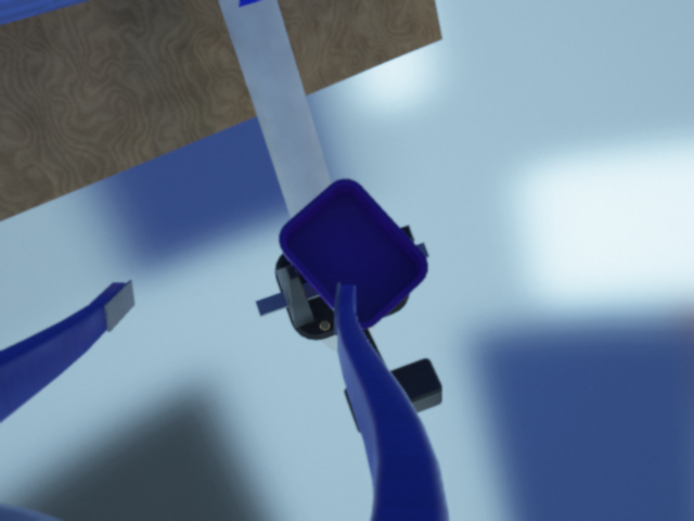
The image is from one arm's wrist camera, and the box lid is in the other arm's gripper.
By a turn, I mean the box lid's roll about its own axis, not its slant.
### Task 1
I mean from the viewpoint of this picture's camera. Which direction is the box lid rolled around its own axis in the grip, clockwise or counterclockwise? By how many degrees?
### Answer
counterclockwise, 22°
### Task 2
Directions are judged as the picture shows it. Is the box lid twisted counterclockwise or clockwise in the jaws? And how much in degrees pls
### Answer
counterclockwise, 22°
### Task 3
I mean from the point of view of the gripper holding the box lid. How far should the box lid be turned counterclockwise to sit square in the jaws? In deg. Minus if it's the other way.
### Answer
+22
